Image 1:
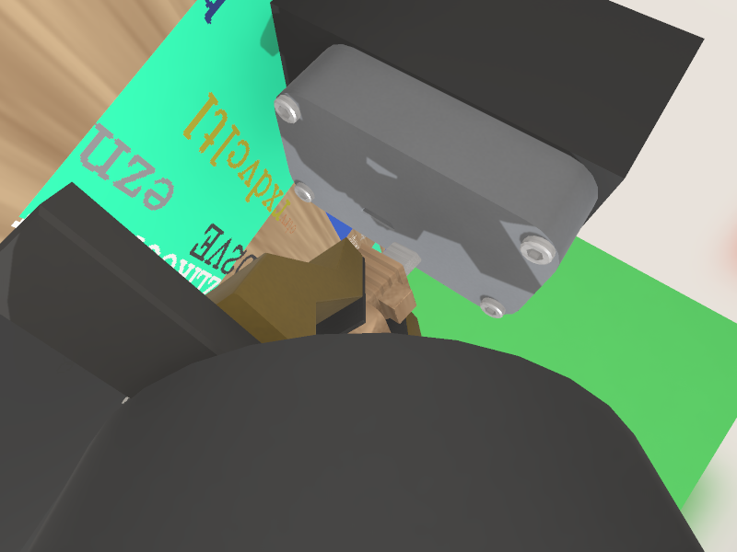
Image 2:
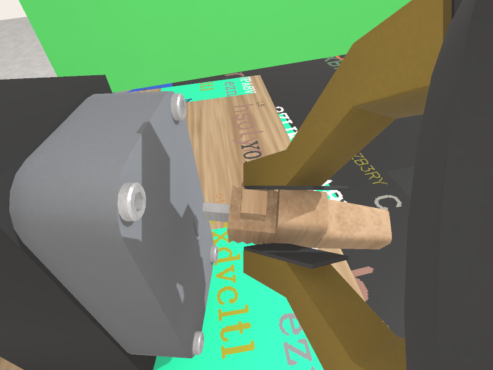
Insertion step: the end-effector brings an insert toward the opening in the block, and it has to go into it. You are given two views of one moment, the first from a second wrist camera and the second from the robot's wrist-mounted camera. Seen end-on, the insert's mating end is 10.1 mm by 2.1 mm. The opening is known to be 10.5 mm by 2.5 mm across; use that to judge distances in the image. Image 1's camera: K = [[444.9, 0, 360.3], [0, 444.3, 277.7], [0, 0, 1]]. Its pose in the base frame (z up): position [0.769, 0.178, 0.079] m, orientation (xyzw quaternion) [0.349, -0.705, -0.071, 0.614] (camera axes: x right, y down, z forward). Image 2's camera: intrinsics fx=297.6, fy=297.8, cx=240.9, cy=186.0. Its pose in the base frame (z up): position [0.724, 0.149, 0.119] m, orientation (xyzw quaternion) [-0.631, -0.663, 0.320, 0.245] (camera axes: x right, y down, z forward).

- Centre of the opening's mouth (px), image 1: [377, 218]
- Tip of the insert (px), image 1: [406, 249]
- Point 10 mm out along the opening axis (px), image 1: [356, 245]
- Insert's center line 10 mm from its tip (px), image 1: [379, 276]
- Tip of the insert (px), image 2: [204, 212]
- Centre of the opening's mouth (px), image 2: [196, 229]
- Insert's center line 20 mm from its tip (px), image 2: [276, 219]
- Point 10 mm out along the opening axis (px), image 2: [227, 229]
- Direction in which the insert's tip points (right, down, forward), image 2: [-0.99, -0.10, 0.03]
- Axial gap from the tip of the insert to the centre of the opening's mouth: 5.4 mm
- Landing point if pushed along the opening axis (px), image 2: [185, 212]
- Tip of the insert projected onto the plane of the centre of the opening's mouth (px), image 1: [417, 234]
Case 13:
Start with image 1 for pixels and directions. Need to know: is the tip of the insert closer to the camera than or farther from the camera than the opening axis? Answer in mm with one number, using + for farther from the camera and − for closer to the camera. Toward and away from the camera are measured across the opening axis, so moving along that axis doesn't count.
-6.9
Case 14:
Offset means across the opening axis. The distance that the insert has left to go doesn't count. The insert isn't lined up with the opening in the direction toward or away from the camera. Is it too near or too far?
Too near
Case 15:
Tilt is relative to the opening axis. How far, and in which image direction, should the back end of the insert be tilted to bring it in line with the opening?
7.0° to the right
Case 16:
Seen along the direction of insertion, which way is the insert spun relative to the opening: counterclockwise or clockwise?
It's spun counterclockwise.
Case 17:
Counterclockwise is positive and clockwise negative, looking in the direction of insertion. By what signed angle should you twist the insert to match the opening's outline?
-21.8°
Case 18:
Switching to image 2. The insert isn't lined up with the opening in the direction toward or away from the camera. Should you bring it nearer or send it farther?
Farther
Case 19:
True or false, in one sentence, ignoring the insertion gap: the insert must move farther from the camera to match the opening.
True, it must move farther from the camera.
